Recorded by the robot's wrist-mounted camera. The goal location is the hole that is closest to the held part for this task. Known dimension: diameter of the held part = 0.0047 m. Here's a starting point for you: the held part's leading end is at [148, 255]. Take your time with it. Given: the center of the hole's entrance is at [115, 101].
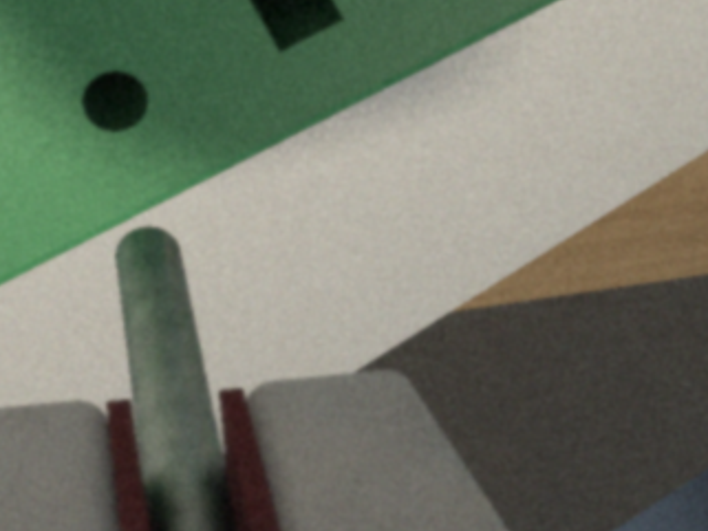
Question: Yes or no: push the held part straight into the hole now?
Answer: Yes. It's lined up and straight, so guide it straight in.
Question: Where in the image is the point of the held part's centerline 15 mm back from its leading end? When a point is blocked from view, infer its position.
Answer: [170, 390]
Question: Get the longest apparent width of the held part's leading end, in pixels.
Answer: 66
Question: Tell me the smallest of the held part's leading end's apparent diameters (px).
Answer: 59
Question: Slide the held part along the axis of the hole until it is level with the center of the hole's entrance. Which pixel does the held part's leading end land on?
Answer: [119, 99]
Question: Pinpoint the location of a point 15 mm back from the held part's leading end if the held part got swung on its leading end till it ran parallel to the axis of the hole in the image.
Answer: [172, 389]
